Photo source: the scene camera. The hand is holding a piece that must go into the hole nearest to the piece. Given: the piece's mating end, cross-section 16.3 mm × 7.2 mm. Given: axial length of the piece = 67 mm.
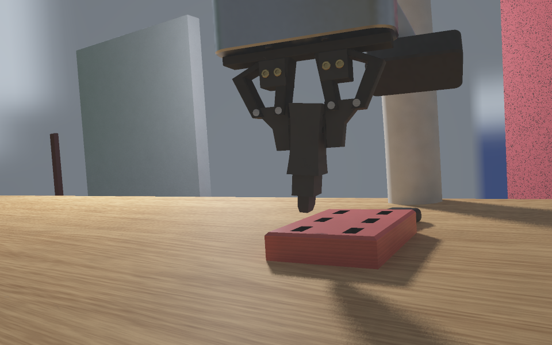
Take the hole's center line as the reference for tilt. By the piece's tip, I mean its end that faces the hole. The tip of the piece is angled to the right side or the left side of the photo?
It is angled to the left side.
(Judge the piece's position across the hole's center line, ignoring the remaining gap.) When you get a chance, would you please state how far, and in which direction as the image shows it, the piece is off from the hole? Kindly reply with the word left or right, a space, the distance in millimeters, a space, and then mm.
right 3.5 mm
